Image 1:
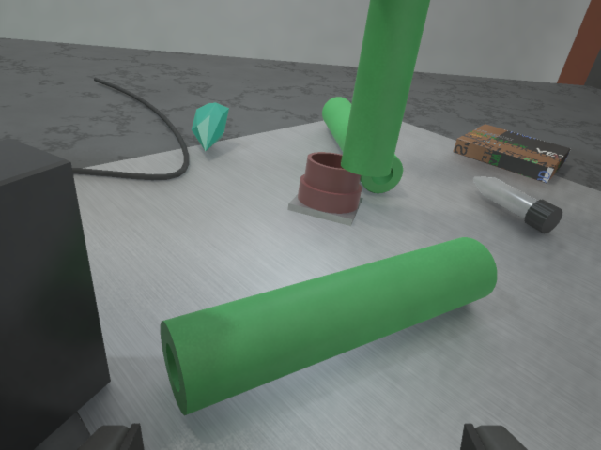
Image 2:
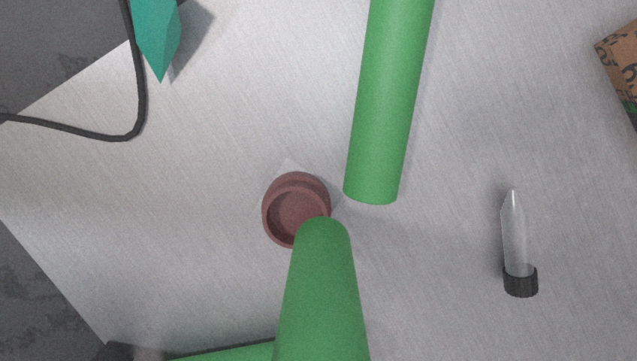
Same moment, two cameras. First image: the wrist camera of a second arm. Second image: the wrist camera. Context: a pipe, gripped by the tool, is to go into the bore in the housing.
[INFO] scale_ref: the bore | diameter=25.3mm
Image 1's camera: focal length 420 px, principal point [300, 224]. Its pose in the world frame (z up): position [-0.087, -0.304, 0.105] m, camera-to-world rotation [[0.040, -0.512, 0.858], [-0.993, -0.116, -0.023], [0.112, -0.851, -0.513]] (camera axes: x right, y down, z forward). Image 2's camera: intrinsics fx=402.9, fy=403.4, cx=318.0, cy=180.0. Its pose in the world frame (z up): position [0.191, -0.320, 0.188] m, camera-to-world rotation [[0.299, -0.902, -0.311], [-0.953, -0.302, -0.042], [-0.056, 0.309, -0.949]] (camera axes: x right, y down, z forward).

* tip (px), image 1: [365, 168]
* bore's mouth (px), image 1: [335, 160]
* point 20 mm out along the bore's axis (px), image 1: [342, 122]
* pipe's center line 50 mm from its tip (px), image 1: [386, 63]
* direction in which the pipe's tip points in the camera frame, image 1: [-0.13, 0.90, 0.43]
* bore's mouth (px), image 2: [294, 218]
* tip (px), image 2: [322, 242]
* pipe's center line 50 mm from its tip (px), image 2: [321, 300]
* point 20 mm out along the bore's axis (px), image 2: [292, 234]
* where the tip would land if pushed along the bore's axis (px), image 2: [322, 242]
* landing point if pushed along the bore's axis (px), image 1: [365, 168]
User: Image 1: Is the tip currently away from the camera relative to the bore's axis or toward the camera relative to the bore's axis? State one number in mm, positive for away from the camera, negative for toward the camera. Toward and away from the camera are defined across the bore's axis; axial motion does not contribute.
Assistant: -5.1
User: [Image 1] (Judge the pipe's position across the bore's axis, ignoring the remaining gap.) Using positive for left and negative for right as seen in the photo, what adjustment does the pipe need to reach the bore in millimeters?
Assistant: +15.8 mm
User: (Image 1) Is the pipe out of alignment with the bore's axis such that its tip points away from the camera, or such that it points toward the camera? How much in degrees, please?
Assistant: 0 degrees
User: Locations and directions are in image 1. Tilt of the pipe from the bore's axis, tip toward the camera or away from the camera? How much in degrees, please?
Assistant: 0 degrees
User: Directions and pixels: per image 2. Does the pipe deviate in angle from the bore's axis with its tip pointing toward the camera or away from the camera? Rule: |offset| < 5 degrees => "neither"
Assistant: neither
